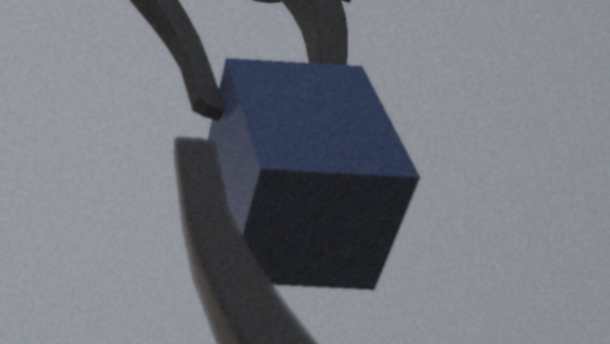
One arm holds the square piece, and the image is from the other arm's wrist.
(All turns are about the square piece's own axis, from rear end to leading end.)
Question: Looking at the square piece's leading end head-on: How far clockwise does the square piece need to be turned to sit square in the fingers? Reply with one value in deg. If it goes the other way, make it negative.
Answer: 15
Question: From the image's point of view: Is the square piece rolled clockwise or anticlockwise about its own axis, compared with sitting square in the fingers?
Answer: anticlockwise
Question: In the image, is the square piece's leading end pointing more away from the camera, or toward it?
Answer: toward
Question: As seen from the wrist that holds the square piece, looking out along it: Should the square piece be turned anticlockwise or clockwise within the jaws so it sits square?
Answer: anticlockwise
